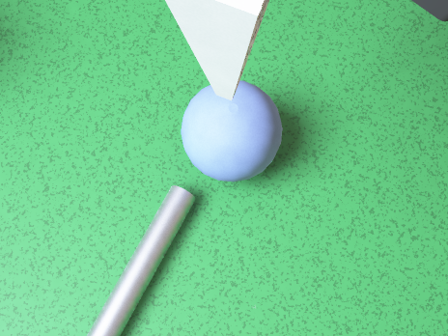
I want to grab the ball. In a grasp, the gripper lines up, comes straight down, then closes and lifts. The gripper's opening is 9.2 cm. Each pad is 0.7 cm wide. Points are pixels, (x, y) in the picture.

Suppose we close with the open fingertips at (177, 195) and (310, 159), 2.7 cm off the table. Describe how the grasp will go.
It slips out as the fingers close.
